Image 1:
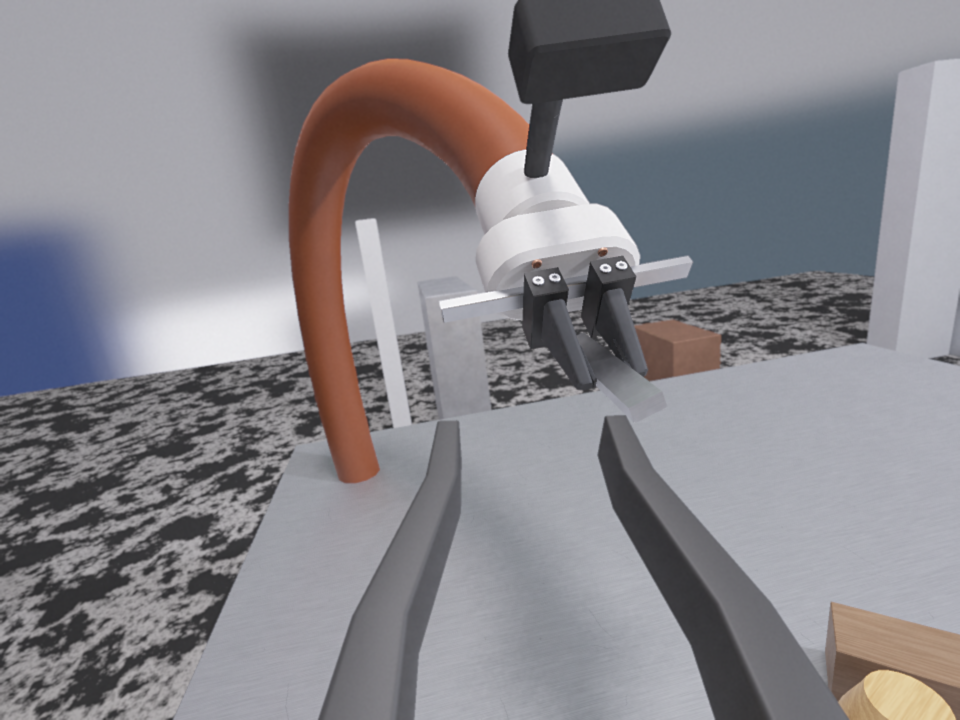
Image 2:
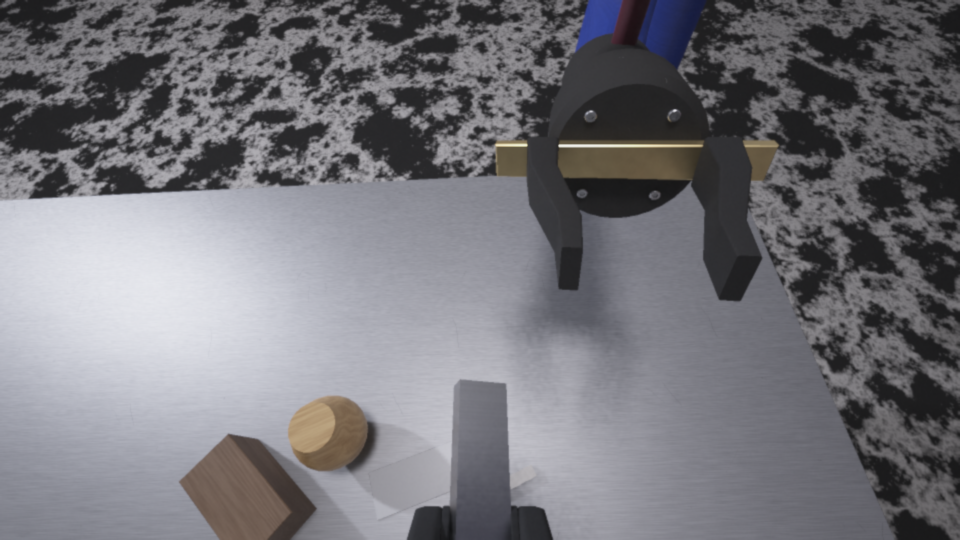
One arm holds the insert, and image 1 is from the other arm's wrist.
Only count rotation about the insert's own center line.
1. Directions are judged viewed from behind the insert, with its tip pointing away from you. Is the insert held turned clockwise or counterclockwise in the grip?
clockwise
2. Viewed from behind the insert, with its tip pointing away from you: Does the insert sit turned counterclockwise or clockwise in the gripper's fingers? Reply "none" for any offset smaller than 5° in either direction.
clockwise
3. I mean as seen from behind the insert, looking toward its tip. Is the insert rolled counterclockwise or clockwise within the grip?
clockwise
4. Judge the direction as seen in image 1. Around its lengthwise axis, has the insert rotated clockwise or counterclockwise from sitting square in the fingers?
counterclockwise
